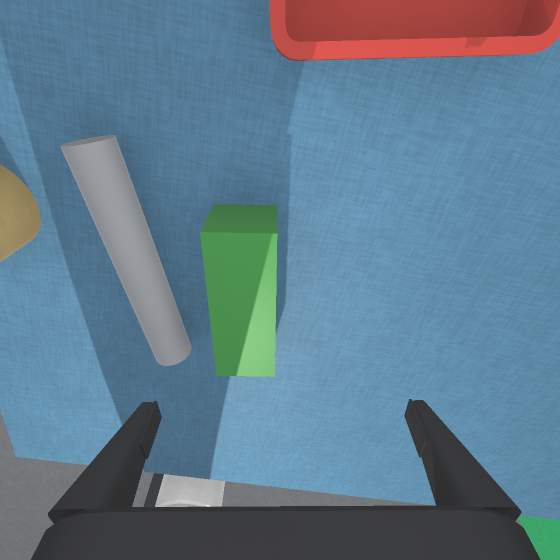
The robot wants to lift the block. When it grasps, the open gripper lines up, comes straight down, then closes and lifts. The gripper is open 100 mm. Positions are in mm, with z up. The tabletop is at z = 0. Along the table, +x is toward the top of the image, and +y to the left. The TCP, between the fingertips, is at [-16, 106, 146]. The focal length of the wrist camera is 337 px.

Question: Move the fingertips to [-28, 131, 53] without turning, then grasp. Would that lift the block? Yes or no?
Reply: No

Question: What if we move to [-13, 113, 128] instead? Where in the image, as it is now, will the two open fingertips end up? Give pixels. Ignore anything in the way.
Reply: [154, 368] and [378, 366]

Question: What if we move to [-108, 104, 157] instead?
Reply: [190, 538] and [380, 537]

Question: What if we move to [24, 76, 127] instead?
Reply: [231, 301] and [488, 299]

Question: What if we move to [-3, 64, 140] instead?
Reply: [263, 373] and [513, 371]
